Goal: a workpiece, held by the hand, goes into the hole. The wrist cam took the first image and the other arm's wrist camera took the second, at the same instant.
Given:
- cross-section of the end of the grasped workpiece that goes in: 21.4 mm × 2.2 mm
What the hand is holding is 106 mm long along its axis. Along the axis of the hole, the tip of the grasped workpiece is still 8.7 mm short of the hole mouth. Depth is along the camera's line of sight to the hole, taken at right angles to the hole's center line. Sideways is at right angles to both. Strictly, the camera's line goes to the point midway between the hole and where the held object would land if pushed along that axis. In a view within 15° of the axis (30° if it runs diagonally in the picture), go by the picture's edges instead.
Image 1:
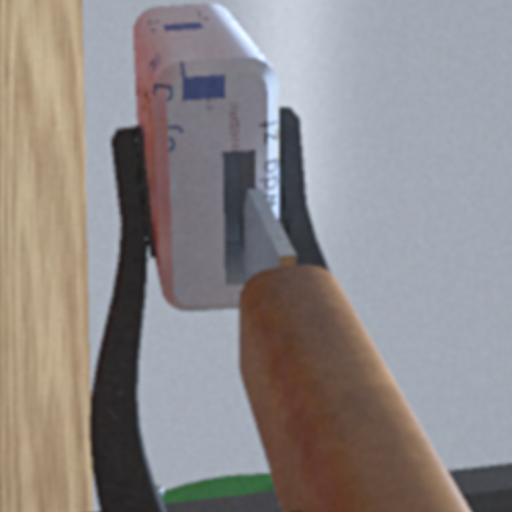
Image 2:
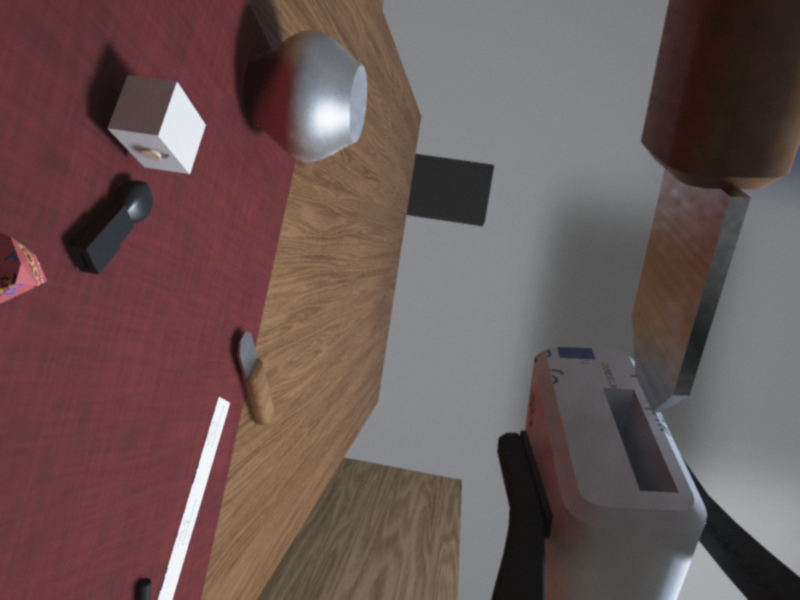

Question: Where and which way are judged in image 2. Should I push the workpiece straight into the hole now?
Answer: Yes. It's lined up and straight, so slide it straight in.
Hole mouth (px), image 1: (240, 219)
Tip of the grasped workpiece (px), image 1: (247, 234)
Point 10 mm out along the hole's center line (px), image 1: (249, 239)
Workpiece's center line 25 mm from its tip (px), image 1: (273, 294)
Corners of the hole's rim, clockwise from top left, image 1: (222, 151), (256, 149), (257, 284), (225, 286)
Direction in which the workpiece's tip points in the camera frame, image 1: [0.00, -0.36, 0.93]
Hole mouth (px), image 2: (636, 434)
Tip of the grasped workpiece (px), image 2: (646, 392)
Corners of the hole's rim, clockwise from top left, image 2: (602, 387), (633, 389), (679, 492), (639, 490)
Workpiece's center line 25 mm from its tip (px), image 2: (683, 251)
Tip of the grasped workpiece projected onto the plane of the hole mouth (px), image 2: (636, 433)
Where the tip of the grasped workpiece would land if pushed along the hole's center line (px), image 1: (240, 217)

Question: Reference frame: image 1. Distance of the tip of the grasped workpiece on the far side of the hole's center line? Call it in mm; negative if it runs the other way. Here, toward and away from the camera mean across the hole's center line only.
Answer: 0

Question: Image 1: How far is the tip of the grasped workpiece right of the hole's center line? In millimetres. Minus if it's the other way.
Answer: 0
